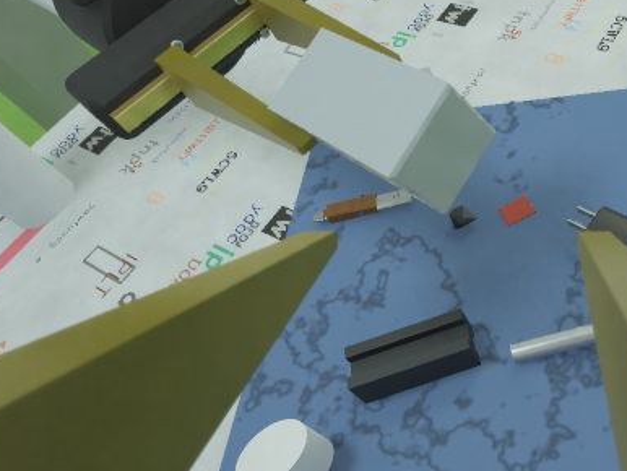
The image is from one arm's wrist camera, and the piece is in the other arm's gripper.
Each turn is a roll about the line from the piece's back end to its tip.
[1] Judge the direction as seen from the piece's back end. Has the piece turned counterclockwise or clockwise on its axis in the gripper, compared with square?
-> clockwise
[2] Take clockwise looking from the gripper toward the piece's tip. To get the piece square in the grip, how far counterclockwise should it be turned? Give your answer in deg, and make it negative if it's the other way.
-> +17
